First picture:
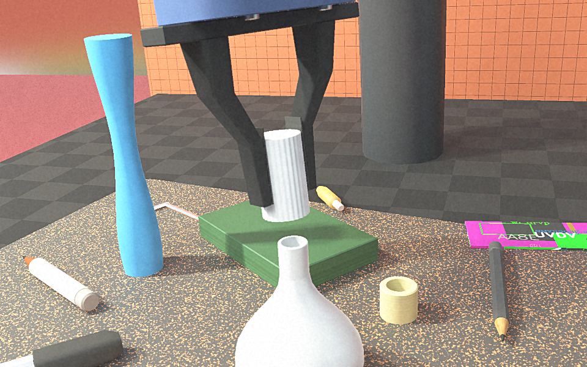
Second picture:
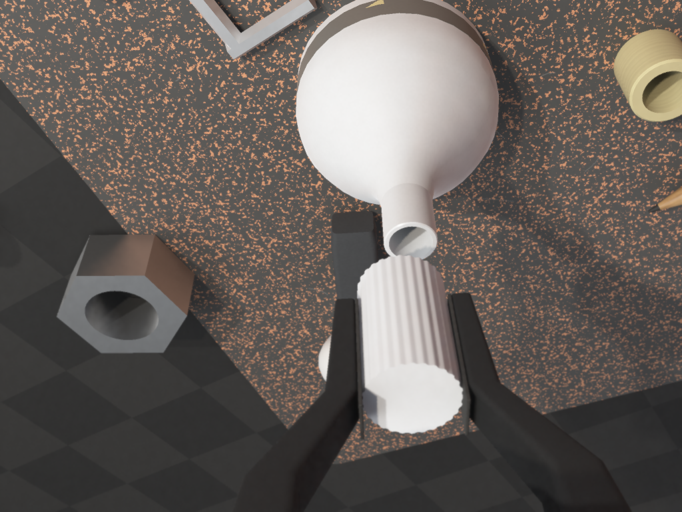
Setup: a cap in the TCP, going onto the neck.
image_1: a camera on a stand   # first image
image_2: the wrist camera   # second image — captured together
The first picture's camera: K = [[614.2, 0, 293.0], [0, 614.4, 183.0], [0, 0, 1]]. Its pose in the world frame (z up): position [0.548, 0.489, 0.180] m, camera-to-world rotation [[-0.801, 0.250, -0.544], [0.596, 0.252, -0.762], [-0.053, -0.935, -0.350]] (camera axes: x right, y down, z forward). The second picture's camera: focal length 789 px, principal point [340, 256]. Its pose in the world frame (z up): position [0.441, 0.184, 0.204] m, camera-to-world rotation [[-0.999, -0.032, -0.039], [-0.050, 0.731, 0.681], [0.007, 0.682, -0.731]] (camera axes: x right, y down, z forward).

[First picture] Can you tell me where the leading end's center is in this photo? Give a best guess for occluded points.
[286, 213]
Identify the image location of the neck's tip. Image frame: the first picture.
[292, 242]
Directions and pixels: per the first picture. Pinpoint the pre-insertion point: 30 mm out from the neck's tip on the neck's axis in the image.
[288, 172]
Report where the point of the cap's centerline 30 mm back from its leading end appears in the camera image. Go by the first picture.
[276, 139]
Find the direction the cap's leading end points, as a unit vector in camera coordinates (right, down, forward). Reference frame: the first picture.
[0.12, 0.96, 0.27]
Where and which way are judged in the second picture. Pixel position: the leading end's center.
[400, 289]
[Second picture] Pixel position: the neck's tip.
[410, 243]
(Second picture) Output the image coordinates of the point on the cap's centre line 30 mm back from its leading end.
[411, 391]
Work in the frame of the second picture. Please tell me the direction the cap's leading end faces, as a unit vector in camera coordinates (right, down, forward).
[-0.01, -0.60, 0.80]
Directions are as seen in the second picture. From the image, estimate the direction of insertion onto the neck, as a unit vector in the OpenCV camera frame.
[-0.01, -0.68, 0.73]
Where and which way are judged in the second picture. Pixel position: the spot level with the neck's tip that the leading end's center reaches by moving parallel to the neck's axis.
[396, 246]
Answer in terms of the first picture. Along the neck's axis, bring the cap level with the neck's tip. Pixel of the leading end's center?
[288, 245]
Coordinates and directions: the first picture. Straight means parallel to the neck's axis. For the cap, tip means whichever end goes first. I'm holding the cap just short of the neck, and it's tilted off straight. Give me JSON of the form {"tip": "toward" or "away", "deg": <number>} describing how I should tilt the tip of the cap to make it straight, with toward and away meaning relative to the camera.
{"tip": "away", "deg": 5}
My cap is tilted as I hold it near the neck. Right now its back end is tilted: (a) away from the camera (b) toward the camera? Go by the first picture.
a
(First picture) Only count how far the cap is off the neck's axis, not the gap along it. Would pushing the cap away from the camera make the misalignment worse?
No
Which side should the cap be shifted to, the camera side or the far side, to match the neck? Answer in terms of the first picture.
The far side, 2.8 mm.
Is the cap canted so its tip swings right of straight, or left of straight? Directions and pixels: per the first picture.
Right
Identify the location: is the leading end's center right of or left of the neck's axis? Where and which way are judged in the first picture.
Left
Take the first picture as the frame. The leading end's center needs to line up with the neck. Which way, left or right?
Right
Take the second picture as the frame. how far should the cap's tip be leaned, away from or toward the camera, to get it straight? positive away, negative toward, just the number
-6°
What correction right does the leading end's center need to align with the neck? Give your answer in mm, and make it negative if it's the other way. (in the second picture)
3.3
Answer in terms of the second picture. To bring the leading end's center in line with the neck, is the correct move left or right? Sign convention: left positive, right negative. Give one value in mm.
-3.3
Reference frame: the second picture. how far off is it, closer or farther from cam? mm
farther, 0.6 mm
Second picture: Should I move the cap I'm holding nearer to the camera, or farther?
I should move it nearer.
